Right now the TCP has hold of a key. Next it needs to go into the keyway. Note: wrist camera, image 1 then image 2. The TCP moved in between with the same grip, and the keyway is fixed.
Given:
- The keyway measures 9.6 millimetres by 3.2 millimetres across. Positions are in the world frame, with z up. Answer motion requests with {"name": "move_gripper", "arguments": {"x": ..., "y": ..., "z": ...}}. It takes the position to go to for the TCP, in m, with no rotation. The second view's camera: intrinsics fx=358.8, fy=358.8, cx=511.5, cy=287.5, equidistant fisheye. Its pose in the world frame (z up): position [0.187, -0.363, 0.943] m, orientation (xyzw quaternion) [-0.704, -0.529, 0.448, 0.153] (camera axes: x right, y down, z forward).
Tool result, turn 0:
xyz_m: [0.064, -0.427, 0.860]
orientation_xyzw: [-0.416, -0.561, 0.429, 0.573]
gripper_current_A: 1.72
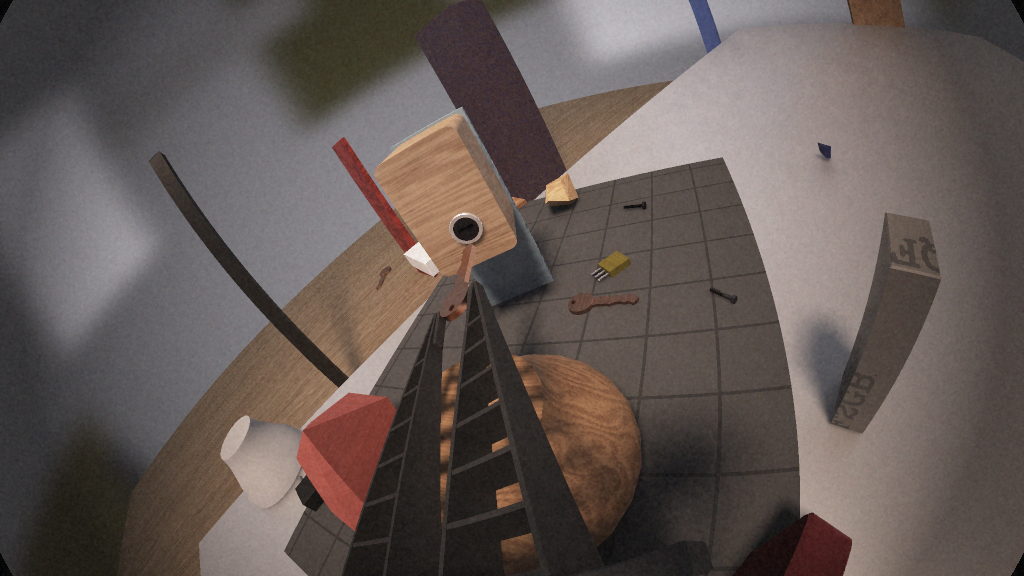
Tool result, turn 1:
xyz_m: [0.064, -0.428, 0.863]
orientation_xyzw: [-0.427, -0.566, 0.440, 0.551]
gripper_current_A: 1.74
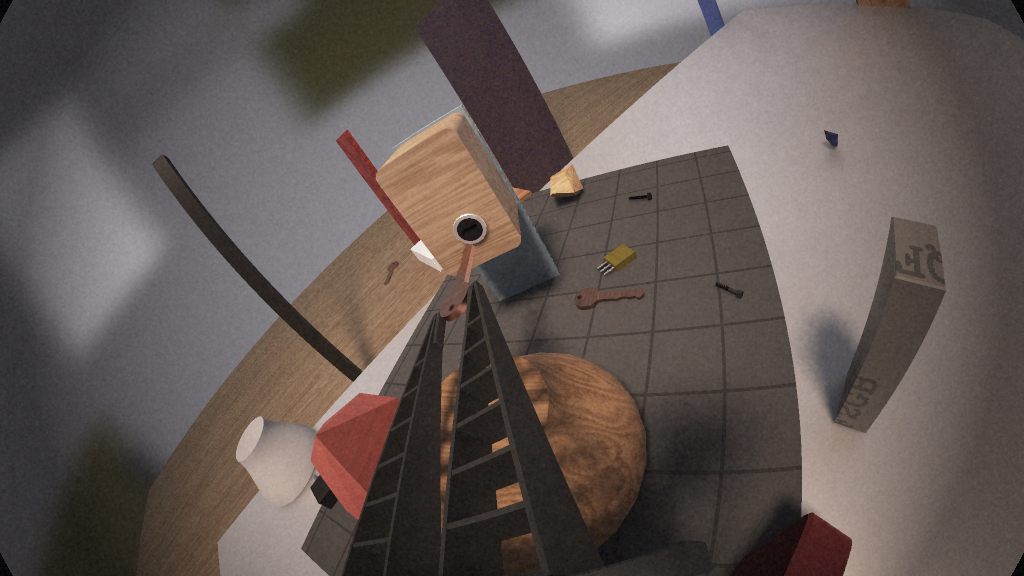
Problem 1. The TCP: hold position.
{"name": "move_gripper", "arguments": {"x": 0.064, "y": -0.428, "z": 0.863}}

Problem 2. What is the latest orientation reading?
[-0.427, -0.566, 0.440, 0.551]

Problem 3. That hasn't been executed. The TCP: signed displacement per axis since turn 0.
[0.000, -0.001, 0.003]
